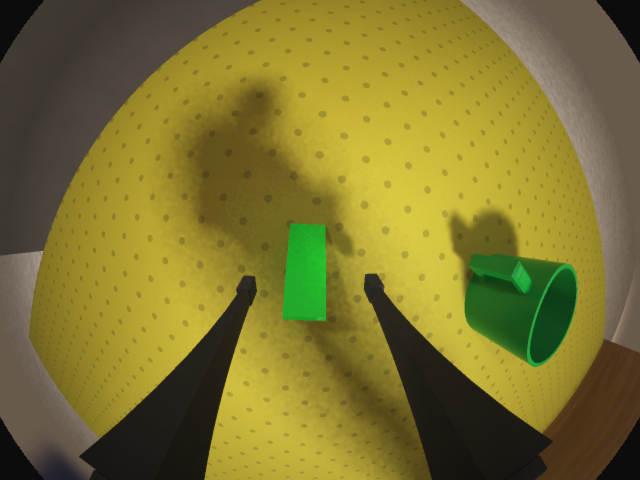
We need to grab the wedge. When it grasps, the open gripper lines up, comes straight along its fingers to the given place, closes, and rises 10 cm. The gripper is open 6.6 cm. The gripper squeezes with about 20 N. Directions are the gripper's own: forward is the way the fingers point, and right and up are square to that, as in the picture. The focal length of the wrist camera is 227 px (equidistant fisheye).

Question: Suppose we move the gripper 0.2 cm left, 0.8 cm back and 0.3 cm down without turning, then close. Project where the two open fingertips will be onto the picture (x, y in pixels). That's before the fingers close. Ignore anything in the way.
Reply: (250, 295) and (362, 293)

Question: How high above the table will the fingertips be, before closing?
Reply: 4.4 cm

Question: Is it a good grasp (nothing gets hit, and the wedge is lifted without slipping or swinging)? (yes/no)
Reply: no

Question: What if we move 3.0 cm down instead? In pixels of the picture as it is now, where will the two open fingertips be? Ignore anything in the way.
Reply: (262, 323) and (360, 321)

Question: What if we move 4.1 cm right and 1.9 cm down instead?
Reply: (322, 308) and (417, 302)

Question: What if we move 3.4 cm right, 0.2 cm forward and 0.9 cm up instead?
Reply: (311, 268) and (414, 264)

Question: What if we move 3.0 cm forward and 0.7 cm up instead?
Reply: (263, 255) and (355, 254)

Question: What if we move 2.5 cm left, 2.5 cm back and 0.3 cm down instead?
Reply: (205, 309) and (327, 312)

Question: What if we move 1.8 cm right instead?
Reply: (285, 284) and (391, 280)

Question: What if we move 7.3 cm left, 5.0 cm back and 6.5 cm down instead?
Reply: (158, 394) and (247, 413)
